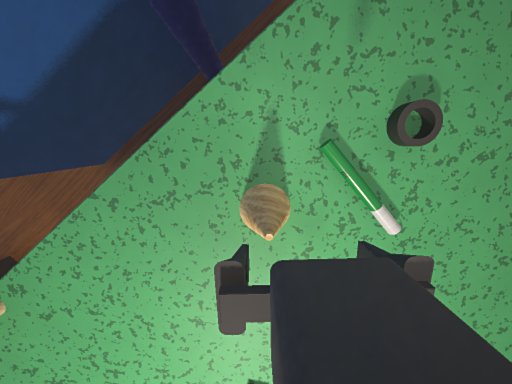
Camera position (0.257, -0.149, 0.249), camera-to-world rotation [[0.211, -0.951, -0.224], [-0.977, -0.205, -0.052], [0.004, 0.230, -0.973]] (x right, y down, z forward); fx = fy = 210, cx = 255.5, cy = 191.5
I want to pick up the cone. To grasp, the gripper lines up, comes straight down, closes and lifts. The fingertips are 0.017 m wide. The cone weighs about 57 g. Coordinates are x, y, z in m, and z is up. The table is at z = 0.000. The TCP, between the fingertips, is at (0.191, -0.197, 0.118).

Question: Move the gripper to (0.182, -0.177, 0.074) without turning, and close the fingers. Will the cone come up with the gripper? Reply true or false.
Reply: true
